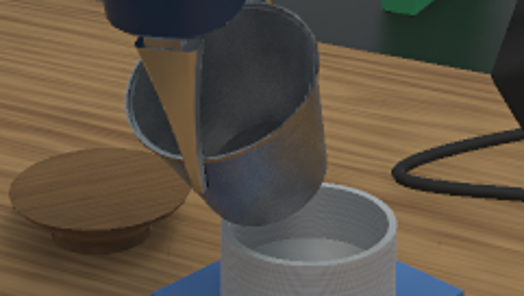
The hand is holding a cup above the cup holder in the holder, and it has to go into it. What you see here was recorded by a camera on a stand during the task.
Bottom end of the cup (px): [265, 172]
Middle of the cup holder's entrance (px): [308, 221]
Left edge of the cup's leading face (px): [205, 183]
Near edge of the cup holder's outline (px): [309, 261]
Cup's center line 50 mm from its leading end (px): [230, 96]
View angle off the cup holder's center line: 63 deg
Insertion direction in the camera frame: [-0.01, 0.98, 0.22]
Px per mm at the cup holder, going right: 2.4
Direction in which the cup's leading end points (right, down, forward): [0.26, 0.75, 0.61]
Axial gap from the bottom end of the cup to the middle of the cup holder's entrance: 18.0 mm
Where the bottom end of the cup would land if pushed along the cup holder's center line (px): [265, 211]
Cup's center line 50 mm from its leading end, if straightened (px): [266, 59]

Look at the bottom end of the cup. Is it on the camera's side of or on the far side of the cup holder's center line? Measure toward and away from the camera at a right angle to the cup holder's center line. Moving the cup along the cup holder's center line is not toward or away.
Far side

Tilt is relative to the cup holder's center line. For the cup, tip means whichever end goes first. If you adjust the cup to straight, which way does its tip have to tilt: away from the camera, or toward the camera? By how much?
Toward the camera, 26 degrees

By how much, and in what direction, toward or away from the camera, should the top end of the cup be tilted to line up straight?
26° away from the camera

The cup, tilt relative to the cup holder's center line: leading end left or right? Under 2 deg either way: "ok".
Right

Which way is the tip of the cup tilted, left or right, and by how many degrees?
Right, 16 degrees

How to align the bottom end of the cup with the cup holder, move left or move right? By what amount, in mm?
Right, 18.1 mm

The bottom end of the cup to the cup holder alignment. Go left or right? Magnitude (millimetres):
Right, 18.1 mm
